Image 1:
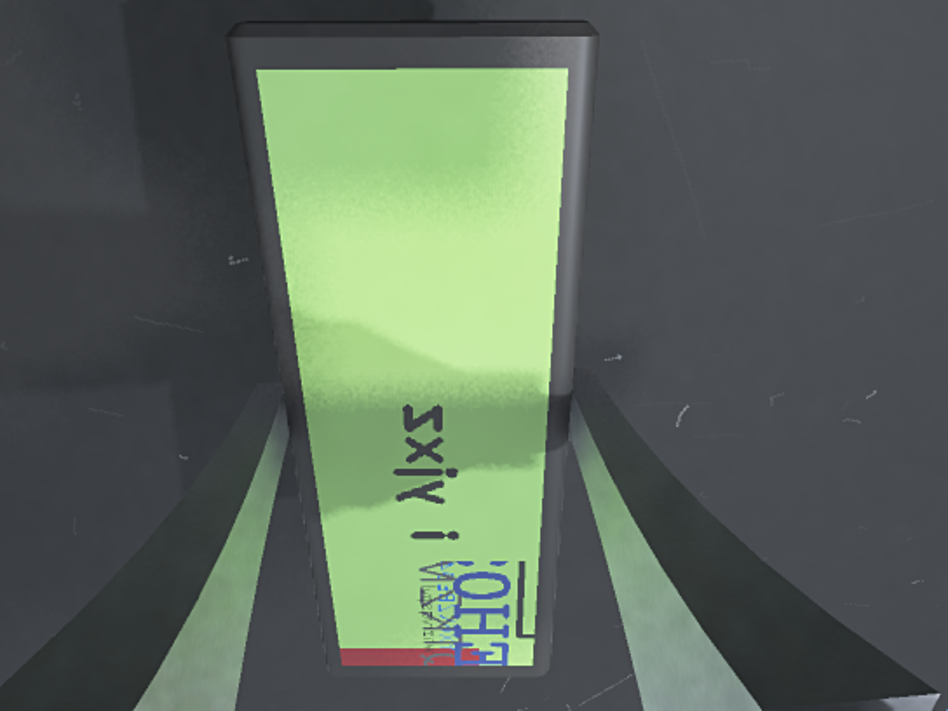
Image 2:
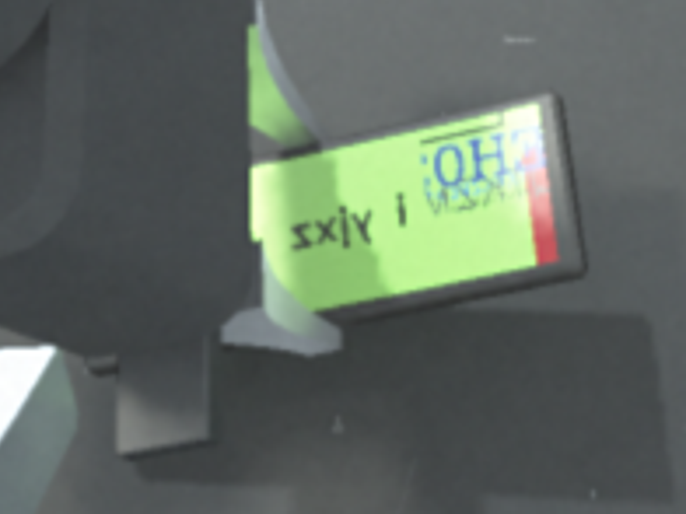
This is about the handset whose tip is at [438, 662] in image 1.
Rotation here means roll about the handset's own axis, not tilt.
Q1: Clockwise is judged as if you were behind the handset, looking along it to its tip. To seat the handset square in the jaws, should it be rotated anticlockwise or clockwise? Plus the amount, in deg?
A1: anticlockwise, 5°
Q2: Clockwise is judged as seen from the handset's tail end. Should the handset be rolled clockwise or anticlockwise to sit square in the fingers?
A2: anticlockwise
